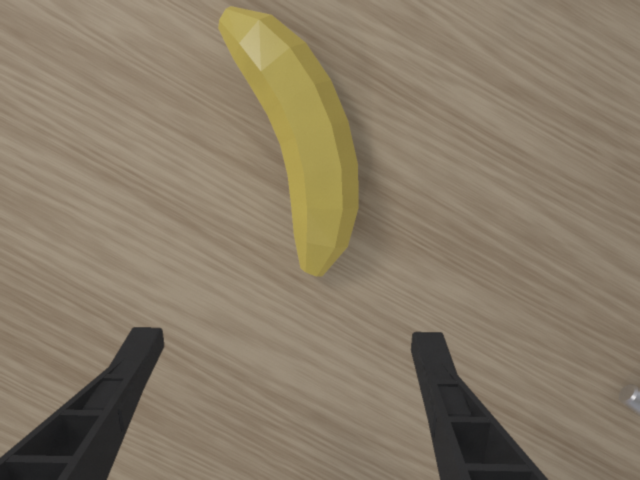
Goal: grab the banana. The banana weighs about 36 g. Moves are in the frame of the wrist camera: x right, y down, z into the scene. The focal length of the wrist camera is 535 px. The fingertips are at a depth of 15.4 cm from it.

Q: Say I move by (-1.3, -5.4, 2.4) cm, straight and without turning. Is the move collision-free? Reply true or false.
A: true

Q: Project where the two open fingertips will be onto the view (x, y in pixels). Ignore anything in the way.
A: (146, 162) and (359, 166)
